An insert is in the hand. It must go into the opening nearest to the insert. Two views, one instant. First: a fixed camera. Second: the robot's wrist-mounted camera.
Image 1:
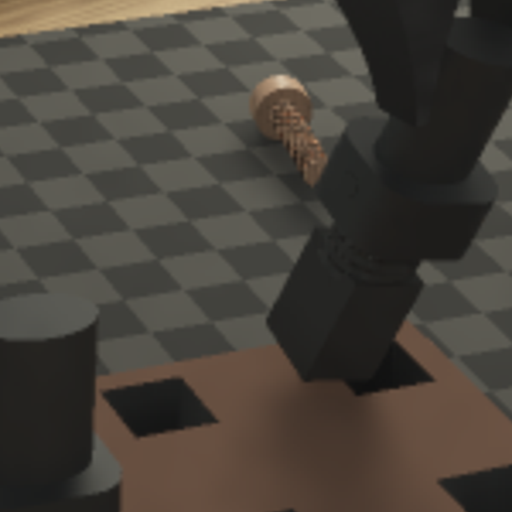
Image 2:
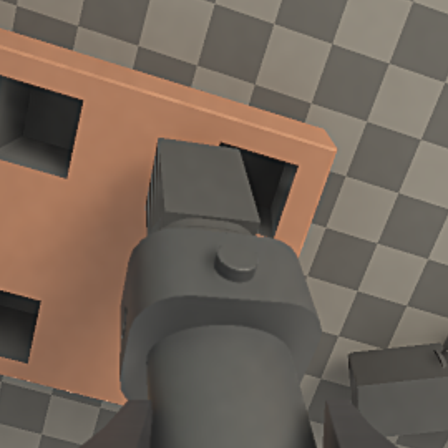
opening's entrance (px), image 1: [375, 366]
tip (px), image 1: [316, 352]
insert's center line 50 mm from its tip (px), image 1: [417, 168]
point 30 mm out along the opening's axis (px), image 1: [385, 238]
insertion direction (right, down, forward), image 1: [0.00, 0.93, 0.38]
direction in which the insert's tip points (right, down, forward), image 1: [-0.30, 0.81, 0.51]
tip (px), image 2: [191, 176]
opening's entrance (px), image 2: [247, 191]
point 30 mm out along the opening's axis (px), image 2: [247, 236]
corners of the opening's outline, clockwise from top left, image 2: [220, 141], [298, 165], [273, 239], [198, 217]
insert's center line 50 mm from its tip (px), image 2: [218, 348]
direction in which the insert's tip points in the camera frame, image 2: [-0.16, -0.62, 0.77]
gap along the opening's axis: 5 mm
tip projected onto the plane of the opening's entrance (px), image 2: [193, 170]
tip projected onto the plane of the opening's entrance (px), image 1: [315, 374]
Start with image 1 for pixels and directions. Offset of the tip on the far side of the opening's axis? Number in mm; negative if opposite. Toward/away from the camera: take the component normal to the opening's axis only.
-6
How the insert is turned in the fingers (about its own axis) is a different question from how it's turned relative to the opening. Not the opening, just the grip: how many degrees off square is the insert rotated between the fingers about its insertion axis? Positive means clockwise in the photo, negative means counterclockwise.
14°
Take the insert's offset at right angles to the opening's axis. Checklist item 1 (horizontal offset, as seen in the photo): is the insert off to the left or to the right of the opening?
Left
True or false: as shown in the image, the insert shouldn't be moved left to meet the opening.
True
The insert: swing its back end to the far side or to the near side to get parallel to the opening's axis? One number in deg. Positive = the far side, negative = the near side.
6
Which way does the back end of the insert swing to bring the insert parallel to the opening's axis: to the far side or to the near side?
far side
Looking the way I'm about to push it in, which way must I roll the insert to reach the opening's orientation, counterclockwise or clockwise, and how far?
Clockwise, 4°.
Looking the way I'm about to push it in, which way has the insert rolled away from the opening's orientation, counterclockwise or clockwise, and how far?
Counterclockwise, 4°.
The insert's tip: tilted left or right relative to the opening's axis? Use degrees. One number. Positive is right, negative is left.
-20
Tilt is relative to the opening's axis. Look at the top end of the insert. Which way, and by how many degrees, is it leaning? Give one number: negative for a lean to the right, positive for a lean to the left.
-20°
